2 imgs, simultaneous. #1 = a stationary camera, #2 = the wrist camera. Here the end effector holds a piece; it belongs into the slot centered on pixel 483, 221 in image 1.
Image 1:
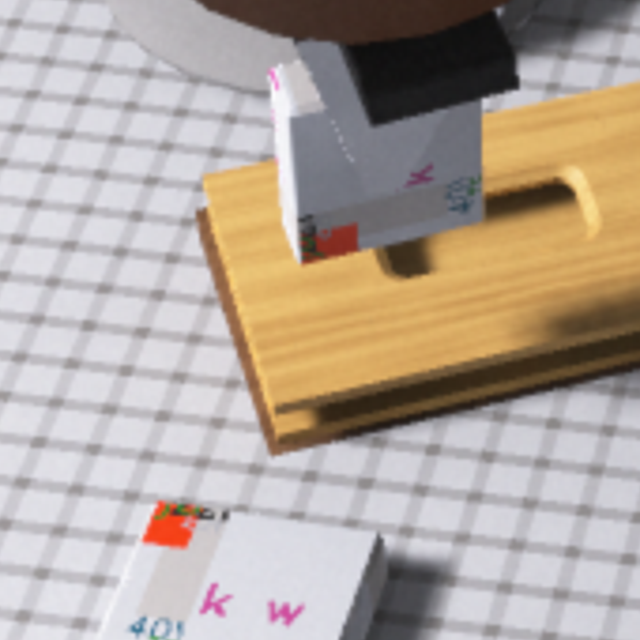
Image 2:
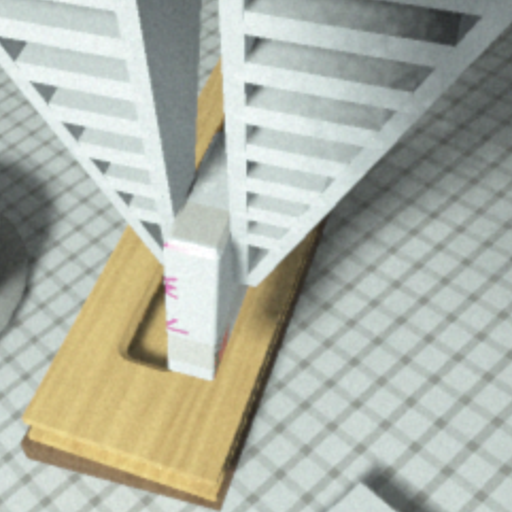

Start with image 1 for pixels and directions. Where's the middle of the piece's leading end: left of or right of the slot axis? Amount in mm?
Left, 15 mm
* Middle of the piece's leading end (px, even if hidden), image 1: (383, 224)
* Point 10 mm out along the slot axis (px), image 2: (170, 281)
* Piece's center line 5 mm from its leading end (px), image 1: (382, 202)
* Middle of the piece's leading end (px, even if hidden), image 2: (212, 321)
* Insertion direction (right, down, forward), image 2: [0.02, 0.54, 0.84]
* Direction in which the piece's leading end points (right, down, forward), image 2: [0.01, 0.56, 0.83]
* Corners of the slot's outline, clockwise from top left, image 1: (373, 212), (570, 168), (593, 231), (395, 276)

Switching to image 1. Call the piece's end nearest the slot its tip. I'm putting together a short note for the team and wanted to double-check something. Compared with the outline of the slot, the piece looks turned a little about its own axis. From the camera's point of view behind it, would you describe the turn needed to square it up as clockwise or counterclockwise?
Clockwise

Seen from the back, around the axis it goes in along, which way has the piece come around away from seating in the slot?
Counterclockwise

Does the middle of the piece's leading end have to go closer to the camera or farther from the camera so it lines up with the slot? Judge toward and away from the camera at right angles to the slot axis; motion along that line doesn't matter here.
Farther

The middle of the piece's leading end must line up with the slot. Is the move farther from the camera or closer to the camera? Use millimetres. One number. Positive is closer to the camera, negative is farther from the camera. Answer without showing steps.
-20
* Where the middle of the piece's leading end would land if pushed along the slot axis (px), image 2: (211, 391)
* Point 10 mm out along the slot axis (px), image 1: (481, 180)
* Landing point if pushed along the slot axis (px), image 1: (393, 331)
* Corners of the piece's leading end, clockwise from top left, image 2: (213, 269), (248, 277), (210, 379), (173, 369)
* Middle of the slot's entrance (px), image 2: (172, 308)

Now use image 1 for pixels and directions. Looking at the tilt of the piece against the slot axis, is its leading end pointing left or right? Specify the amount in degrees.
Left, 1.5 deg
